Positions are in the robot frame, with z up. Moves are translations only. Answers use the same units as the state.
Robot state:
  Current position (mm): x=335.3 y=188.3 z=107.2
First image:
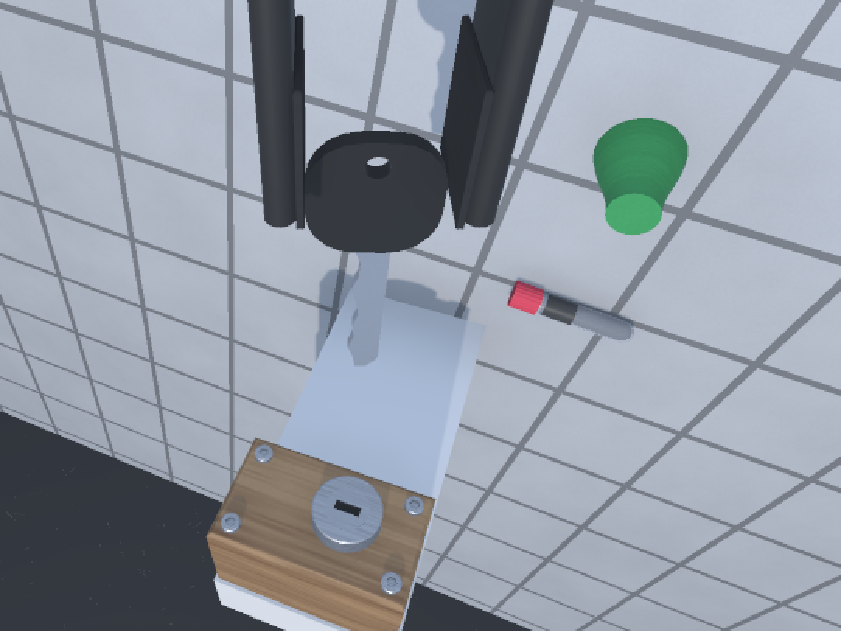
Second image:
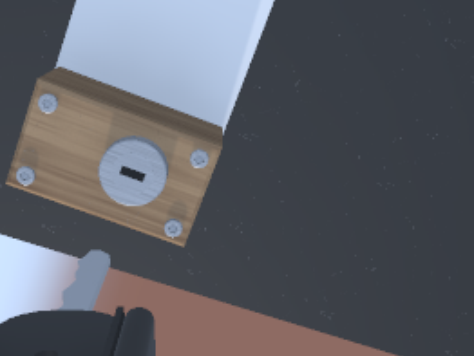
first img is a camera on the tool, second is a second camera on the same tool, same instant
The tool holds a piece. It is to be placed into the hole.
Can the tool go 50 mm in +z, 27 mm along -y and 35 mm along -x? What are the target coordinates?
x=300.3 y=161.3 z=157.2
